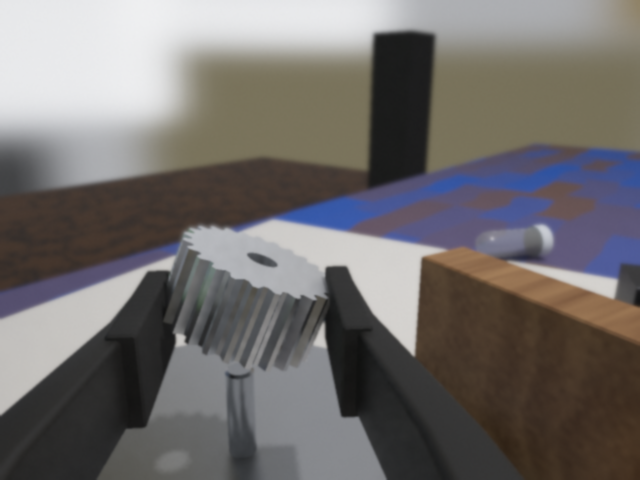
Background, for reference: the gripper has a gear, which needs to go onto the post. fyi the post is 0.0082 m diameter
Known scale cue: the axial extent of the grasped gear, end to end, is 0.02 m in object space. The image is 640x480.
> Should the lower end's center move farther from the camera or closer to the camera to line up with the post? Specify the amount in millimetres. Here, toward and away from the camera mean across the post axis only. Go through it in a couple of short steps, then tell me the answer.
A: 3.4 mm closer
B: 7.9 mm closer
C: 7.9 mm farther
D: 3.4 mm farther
Lower end at (236, 325), post at (239, 368)
Gap along the axis ≈ 15.2 mm
Pushed straight on, it lands at (238, 375)
Its miss has a component of 6.6 px closer to the camera
Scale that way ≈ 1.92 px/mm
Offset = 6.6 / 1.92 = 3.4 mm
=> D
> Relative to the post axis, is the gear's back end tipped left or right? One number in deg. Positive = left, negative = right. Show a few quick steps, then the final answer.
Lower end at (236, 325)
10 mm back along its center line: (249, 292)
If it were straight, that would be at (235, 290)
The difference has a component of 14.4 px right
At about 3.86 px/mm, that's 14.4 / 3.86 = 3.7 mm
Its back end leans asin(3.7 / 10) = 22° that way, so its lower end points left
=> -22
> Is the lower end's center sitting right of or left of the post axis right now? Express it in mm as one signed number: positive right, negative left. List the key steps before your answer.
Lower end at (236, 325), post at (239, 368)
Gap along the axis ≈ 15.2 mm
Pushed straight on, it lands at (238, 375)
Its miss has a component of 0.8 px left
Scale that way ≈ 3.64 px/mm
Offset = 0.8 / 3.64 = 0.2 mm
=> -0.2
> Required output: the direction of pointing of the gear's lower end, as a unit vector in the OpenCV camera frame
[-0.37, 0.90, 0.22]
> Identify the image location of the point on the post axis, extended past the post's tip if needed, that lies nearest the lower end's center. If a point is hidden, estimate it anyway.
(237, 319)
